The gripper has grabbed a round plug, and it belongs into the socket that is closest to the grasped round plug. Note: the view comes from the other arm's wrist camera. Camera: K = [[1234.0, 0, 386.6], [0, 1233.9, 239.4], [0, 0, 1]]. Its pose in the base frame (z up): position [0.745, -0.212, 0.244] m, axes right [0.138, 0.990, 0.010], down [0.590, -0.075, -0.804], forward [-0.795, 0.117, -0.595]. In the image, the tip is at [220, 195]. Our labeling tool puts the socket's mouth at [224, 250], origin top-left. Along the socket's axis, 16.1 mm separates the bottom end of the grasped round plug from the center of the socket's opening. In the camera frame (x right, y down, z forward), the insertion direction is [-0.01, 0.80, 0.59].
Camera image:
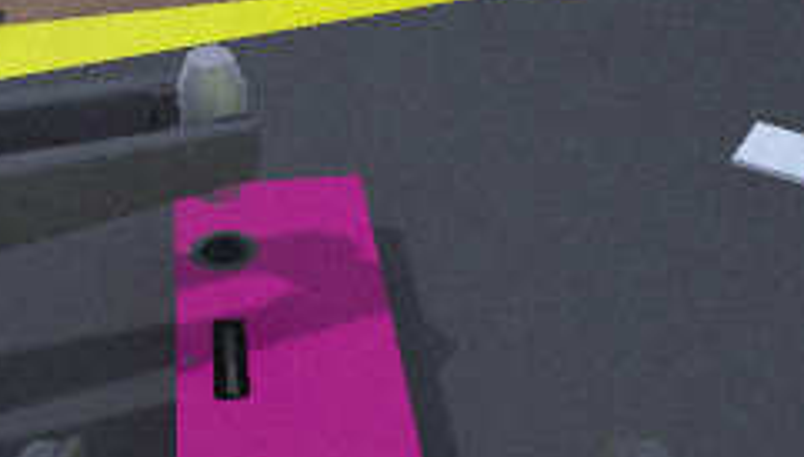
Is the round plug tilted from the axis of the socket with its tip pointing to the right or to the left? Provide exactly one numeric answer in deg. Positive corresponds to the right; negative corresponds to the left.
0
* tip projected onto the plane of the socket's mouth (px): [225, 249]
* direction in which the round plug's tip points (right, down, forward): [-0.01, 0.80, 0.59]

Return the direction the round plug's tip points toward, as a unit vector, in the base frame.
[0.00, 0.00, -1.00]

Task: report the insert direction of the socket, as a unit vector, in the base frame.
[0.00, 0.00, -1.00]
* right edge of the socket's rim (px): [248, 248]
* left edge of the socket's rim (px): [199, 252]

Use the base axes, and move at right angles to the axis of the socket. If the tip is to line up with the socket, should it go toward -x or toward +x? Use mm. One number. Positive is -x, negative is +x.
0

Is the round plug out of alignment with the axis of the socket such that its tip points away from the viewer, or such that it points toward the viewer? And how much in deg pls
0°
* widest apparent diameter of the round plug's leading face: 34 px
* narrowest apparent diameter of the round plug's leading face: 19 px
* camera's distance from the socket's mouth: 30.6 cm
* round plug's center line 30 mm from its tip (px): [211, 85]

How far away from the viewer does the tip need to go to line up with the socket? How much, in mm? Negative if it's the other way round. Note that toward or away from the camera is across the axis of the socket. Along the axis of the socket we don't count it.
0
